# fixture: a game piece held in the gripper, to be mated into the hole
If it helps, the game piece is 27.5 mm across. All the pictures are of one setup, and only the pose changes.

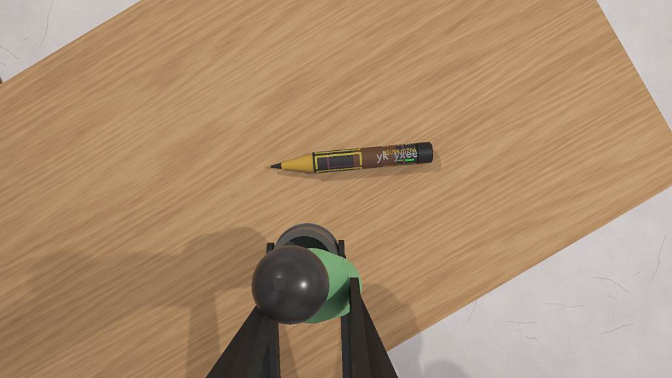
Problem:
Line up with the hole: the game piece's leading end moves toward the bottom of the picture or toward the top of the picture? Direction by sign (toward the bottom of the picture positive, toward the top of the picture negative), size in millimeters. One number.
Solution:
-5.8

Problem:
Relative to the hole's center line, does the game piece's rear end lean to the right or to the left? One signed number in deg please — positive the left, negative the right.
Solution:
+11

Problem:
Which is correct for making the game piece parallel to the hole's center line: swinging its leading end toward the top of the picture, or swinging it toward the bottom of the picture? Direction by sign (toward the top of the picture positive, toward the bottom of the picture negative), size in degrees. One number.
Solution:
+11

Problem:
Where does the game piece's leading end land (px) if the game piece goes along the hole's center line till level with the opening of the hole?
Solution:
[332, 275]

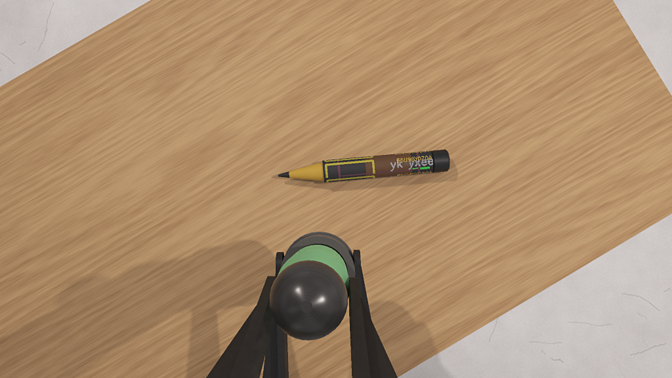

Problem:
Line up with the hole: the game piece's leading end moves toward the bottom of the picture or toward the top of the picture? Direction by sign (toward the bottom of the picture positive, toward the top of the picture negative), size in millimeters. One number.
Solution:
+0.1

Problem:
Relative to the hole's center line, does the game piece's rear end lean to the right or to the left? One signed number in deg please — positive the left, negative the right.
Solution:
0

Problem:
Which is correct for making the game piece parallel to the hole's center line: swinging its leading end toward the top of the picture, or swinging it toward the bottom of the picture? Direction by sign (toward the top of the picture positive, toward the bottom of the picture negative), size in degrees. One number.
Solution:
0

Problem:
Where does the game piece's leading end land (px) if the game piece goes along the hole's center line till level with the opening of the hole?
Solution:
[317, 273]

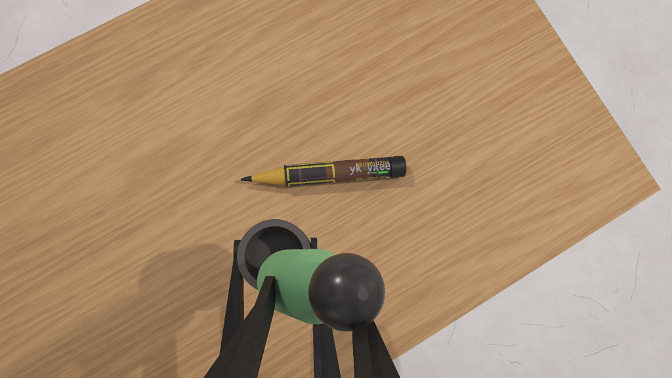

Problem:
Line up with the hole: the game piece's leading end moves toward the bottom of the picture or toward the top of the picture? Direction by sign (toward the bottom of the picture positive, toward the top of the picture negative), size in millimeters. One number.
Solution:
-11.4

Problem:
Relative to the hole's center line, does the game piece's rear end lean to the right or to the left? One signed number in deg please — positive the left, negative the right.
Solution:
-19

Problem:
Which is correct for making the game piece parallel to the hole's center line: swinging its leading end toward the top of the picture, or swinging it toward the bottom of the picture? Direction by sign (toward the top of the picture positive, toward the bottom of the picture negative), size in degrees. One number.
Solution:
-2

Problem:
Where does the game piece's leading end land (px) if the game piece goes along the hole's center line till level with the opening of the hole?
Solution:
[288, 280]

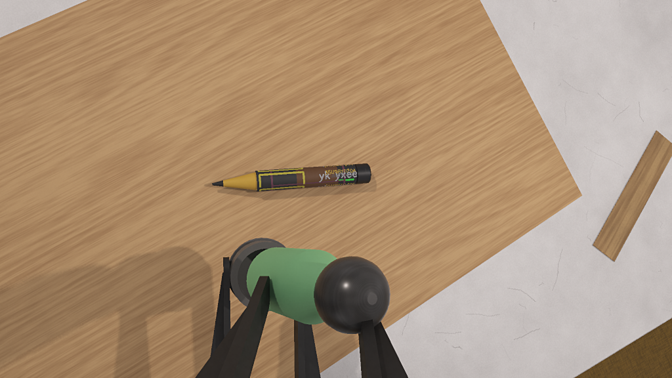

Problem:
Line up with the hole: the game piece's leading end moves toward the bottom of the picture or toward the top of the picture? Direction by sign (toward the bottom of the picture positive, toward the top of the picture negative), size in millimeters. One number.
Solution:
+2.3

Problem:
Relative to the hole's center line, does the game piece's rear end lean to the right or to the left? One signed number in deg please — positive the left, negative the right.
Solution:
-15

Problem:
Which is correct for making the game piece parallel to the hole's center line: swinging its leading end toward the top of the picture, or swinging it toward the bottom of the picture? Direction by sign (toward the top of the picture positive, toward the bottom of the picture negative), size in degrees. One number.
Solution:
+1

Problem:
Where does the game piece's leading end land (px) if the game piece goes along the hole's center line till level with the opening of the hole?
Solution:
[269, 271]

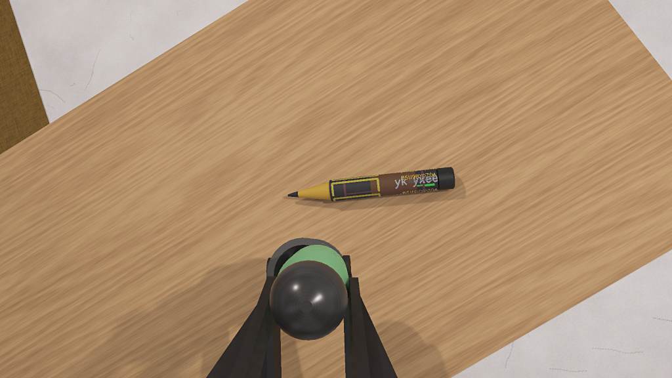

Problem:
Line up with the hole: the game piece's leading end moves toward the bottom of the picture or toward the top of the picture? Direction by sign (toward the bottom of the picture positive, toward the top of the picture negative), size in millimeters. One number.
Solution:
-0.6

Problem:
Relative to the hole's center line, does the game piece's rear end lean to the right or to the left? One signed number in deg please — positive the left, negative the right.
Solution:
-7

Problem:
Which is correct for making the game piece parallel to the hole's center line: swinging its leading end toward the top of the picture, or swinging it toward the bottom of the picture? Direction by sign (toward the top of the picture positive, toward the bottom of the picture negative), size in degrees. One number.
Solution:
-7

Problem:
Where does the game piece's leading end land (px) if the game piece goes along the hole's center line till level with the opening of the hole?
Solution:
[320, 275]

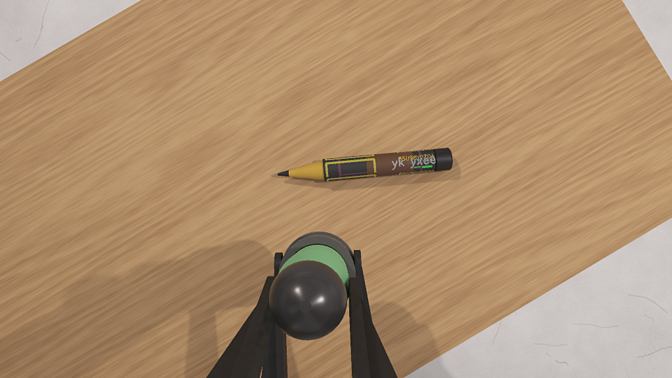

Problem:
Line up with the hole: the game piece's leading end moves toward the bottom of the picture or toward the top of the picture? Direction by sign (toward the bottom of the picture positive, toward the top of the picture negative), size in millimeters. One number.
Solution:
-0.2

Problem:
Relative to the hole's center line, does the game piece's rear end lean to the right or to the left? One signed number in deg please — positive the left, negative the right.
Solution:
0

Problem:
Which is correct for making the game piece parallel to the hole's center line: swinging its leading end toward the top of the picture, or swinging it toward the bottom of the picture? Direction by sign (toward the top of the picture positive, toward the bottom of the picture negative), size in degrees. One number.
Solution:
0

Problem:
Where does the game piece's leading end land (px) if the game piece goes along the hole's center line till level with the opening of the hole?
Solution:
[317, 275]

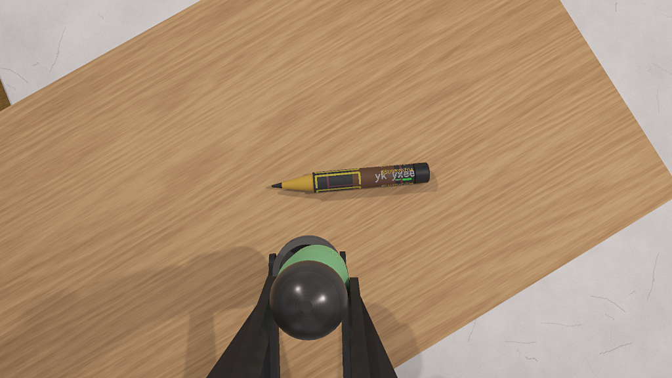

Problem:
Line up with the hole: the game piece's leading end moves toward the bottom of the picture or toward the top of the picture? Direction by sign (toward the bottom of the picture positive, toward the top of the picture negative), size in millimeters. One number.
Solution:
+0.5

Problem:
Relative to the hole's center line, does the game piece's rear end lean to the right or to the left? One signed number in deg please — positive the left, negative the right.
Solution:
+1

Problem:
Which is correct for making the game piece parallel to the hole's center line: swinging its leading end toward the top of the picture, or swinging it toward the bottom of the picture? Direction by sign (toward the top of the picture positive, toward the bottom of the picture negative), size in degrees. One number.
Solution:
-2

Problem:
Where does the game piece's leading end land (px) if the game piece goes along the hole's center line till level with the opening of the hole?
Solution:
[318, 271]

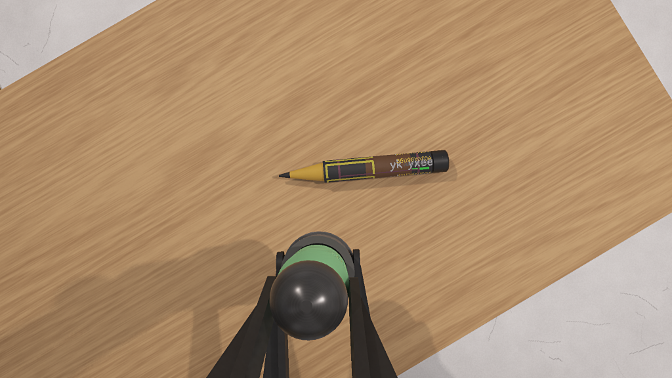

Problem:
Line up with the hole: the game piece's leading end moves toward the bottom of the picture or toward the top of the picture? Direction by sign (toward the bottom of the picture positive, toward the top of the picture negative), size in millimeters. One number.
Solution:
0.0

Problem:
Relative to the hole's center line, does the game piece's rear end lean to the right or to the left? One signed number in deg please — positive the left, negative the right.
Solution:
0

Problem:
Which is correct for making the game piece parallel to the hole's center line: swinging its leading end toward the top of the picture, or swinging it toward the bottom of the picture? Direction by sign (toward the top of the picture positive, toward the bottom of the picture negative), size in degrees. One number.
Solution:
0

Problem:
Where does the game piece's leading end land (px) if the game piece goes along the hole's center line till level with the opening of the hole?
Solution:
[317, 273]
